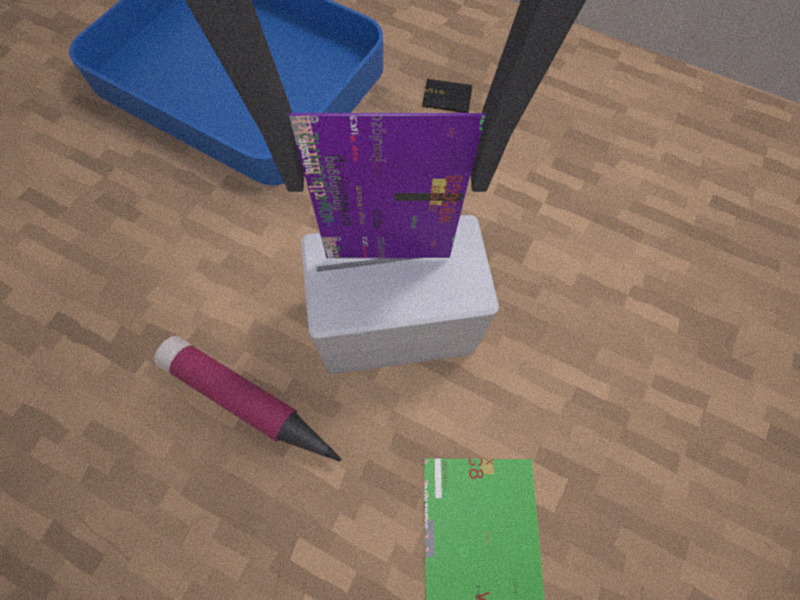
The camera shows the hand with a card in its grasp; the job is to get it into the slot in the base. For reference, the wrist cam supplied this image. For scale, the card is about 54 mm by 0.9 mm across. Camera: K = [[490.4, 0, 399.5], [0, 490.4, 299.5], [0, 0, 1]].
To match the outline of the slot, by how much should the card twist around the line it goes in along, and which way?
Anticlockwise, 7.7°.
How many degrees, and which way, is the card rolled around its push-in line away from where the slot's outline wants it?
7.7° clockwise.
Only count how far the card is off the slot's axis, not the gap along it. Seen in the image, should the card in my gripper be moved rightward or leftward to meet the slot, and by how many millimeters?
Leftward, 4 mm
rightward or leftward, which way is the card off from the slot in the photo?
rightward
